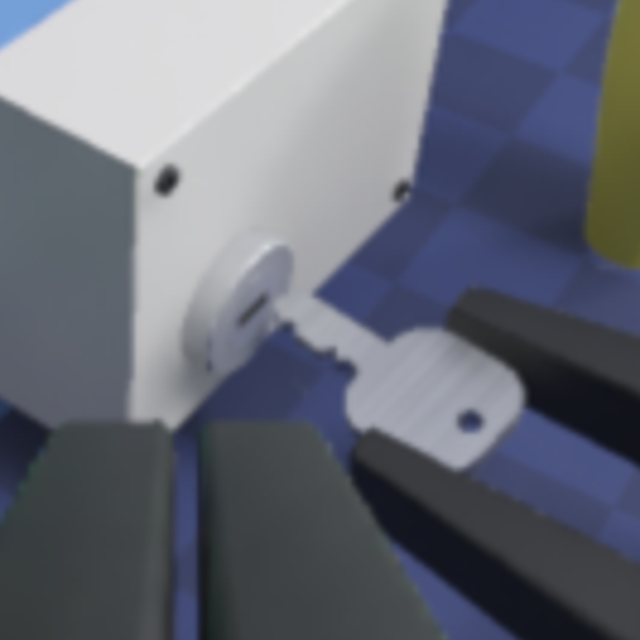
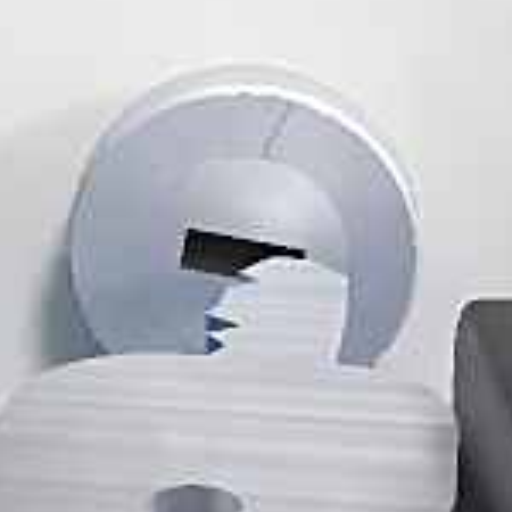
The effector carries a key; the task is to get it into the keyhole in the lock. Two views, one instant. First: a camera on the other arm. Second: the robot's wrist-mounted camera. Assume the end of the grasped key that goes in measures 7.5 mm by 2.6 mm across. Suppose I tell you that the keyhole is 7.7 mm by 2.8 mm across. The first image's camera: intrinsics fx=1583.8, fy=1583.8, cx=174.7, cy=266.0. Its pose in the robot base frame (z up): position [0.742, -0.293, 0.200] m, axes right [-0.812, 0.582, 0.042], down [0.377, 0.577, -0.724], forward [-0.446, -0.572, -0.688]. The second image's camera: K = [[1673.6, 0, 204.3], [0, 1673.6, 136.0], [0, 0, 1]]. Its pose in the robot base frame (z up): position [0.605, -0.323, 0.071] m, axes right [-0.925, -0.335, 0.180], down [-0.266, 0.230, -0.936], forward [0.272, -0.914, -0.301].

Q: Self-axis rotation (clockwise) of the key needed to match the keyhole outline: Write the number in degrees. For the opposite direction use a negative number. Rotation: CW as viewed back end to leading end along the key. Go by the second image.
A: 11
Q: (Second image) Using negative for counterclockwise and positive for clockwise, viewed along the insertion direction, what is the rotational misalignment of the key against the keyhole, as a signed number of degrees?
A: -11°
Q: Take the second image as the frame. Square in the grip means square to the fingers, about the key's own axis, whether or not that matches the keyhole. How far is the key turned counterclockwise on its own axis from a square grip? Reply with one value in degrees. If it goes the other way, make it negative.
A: 0
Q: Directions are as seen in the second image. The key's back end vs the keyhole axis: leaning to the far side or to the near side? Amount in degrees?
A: 4 deg to the near side
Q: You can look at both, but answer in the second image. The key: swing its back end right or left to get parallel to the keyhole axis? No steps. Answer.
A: Right
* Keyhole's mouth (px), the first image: (252, 309)
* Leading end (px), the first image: (278, 304)
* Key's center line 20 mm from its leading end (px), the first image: (382, 372)
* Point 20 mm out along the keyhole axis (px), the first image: (366, 371)
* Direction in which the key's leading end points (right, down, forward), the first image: [-0.71, -0.47, 0.52]
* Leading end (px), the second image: (290, 278)
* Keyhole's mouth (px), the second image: (242, 258)
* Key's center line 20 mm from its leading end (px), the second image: (245, 401)
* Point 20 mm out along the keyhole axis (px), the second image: (235, 400)
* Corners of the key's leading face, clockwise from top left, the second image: (272, 257), (309, 259), (308, 298), (272, 296)
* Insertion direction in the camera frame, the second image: [0.04, -0.30, 0.95]
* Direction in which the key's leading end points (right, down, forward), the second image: [0.16, -0.23, 0.96]
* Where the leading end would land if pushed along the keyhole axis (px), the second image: (290, 263)
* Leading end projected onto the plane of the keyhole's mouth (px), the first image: (264, 297)
